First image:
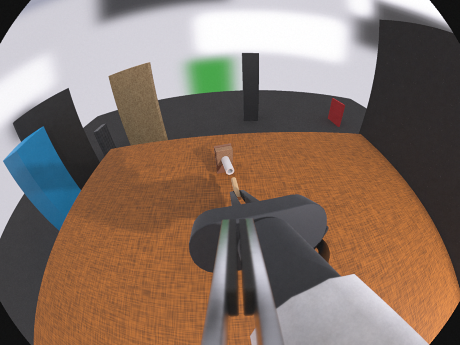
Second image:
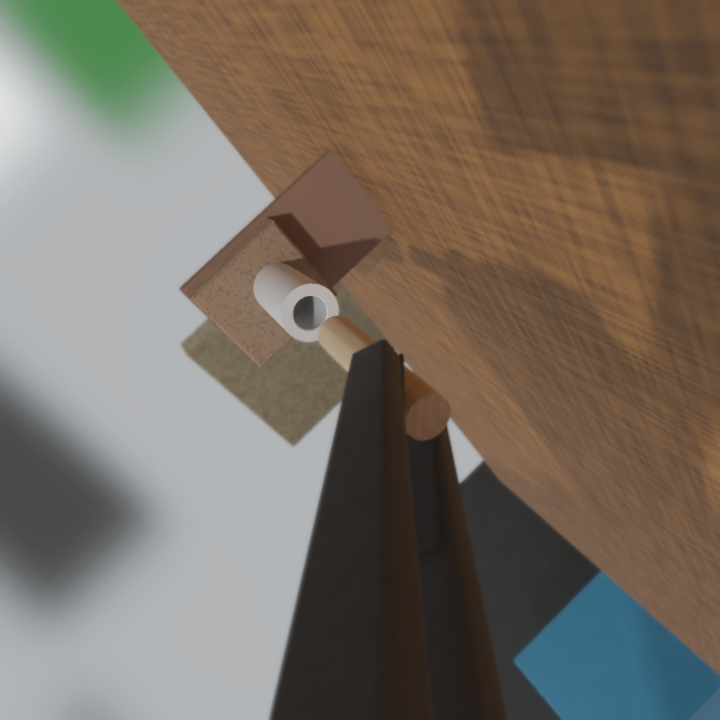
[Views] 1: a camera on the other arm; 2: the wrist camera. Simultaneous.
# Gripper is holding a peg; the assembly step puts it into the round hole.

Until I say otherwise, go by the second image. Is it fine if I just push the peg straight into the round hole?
No. Swing the peg's tail end 3.1° left and 5.3° up in the image, pivoting on its leading end. Then guide it straight in.
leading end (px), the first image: x=233, y=179
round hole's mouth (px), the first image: x=230, y=171
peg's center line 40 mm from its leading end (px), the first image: x=237, y=195
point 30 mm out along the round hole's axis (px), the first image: x=234, y=181
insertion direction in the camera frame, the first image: [-0.26, -0.63, 0.73]
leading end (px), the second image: x=335, y=333
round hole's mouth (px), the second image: x=310, y=313
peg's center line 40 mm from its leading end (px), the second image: x=410, y=401
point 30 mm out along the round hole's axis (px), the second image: x=345, y=340
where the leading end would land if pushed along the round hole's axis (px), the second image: x=310, y=313
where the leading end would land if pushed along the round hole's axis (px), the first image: x=230, y=171
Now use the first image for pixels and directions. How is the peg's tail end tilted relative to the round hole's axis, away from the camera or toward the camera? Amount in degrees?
toward, 2.5°
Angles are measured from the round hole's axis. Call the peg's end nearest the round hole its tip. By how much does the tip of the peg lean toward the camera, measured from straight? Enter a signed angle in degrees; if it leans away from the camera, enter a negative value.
-2.5°
